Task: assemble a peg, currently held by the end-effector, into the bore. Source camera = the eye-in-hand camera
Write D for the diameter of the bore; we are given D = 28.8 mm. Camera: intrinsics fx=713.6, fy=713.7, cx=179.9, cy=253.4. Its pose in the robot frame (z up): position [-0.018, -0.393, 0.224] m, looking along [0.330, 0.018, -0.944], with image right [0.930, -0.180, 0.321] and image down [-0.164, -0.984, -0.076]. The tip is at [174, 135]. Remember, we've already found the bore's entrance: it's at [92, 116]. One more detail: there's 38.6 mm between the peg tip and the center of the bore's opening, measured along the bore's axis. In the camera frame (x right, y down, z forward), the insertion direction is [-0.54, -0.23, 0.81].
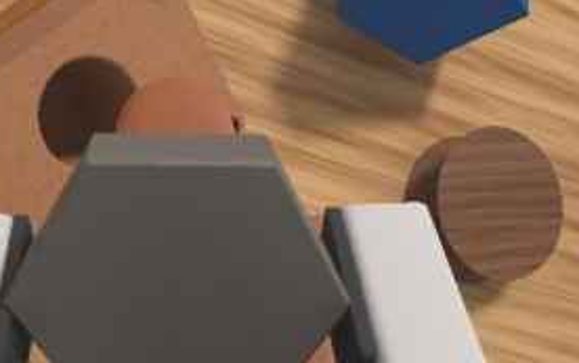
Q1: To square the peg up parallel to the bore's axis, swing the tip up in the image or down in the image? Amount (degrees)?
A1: down, 16°
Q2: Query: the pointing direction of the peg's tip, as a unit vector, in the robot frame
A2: [0.35, 0.45, -0.82]
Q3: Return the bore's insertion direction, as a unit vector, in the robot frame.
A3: [-0.20, 0.34, -0.92]
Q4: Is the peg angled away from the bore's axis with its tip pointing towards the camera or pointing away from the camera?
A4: away
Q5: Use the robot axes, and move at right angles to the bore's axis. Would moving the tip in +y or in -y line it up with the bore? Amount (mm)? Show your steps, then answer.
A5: Move down in the image ≈ -1.0 mm, along [-0.27, -0.92, -0.28]
Move away from the camera ≈ -0.9 mm, along [0.94, -0.19, -0.27]
y: -1.0 × -0.92 + -0.9 × -0.19 = 1.1 mm
Answer: +y, 1.1 mm
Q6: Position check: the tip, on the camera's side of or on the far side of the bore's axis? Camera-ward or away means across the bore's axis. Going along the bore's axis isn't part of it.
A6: far side
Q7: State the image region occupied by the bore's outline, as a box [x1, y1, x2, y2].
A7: [39, 58, 140, 171]
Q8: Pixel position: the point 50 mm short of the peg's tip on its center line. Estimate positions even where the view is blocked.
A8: [177, 232]
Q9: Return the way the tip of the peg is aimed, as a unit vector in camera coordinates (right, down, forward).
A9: [-0.01, -0.44, 0.90]
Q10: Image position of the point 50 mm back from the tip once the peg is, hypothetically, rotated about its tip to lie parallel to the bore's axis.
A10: [344, 167]
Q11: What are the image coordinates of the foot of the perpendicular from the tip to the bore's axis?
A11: [172, 130]
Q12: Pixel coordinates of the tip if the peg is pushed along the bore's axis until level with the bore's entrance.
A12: [94, 120]
